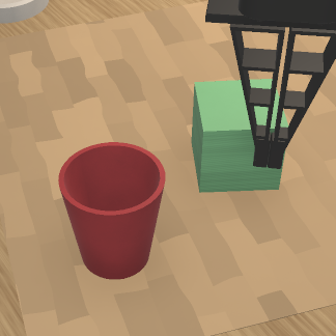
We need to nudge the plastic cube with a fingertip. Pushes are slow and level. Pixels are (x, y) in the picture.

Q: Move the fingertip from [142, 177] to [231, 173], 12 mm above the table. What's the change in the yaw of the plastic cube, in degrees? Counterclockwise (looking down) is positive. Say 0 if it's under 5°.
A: 40
